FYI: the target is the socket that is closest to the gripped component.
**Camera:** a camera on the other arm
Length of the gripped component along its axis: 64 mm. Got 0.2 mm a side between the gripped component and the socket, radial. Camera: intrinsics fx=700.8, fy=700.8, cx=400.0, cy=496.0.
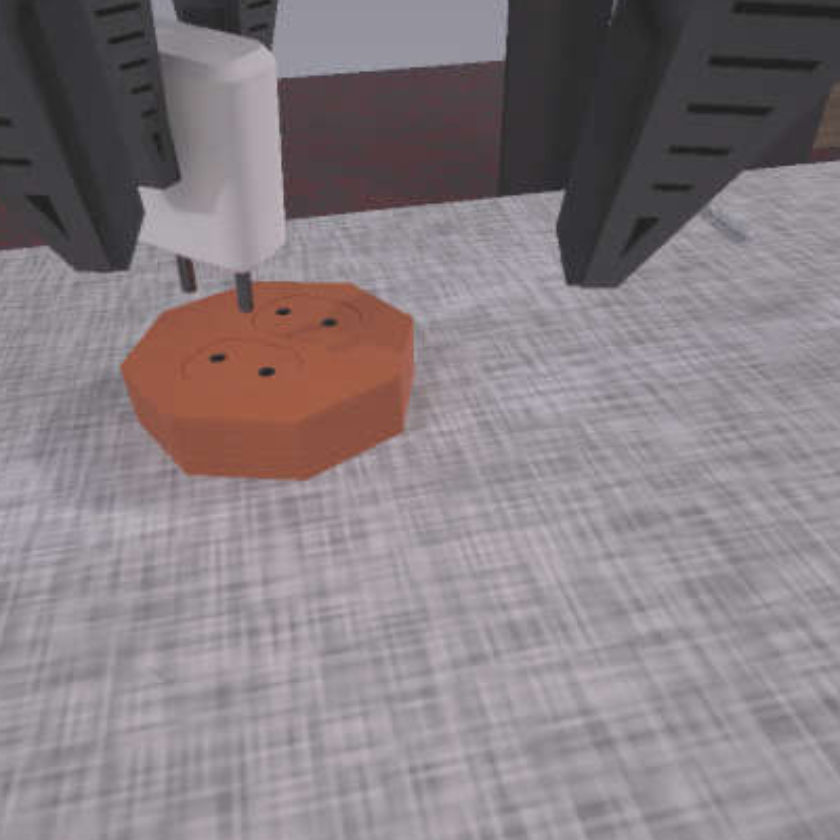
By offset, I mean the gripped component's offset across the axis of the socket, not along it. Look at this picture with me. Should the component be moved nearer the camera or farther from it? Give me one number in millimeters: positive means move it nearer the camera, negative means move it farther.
-3 mm

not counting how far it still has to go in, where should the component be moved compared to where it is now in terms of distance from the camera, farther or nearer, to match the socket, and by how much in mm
farther, 3 mm

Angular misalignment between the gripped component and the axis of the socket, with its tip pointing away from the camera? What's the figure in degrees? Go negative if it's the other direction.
+9

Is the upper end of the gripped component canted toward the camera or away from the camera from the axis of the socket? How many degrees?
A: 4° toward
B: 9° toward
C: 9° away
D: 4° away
B

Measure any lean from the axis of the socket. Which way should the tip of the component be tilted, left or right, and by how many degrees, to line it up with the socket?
Right, 4 degrees

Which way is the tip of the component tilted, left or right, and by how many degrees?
Left, 4 degrees

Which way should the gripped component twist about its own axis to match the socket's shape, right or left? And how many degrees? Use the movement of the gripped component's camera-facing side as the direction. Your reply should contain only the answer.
left, 5°

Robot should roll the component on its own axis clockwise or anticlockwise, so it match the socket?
clockwise

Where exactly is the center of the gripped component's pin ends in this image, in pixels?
[217, 299]

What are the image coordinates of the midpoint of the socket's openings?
[241, 364]

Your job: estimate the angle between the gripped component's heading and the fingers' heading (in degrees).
9°

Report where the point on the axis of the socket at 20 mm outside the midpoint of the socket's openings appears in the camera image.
[229, 304]

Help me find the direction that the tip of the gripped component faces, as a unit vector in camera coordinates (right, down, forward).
[-0.07, 0.66, 0.75]

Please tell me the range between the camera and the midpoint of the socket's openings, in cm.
22.5 cm

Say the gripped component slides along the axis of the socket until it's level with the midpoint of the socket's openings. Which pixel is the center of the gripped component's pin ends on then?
[233, 370]

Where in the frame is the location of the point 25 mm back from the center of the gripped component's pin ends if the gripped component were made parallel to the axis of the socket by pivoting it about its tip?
[197, 209]
